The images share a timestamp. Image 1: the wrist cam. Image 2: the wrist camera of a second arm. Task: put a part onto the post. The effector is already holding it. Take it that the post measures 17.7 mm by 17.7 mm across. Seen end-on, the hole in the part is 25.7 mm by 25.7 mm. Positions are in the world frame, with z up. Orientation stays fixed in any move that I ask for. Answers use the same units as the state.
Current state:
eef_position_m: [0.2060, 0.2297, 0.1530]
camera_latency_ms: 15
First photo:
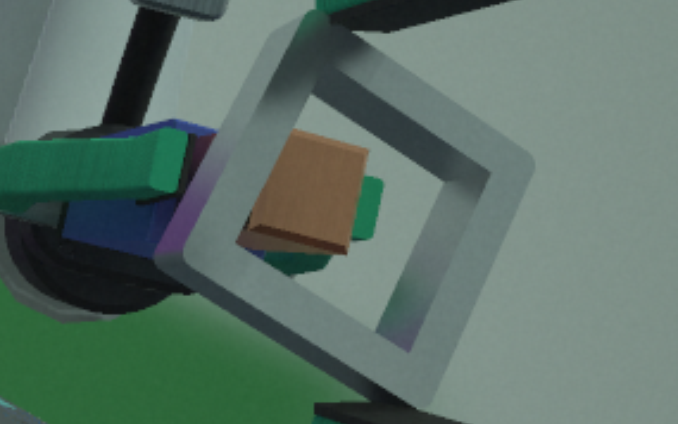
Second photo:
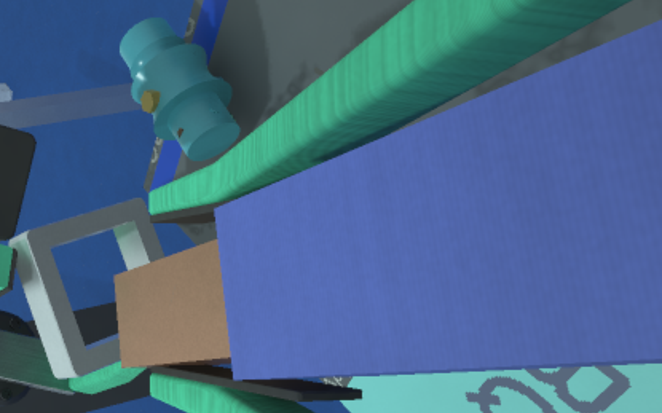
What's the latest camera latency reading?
15 ms
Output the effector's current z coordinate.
0.1530 m
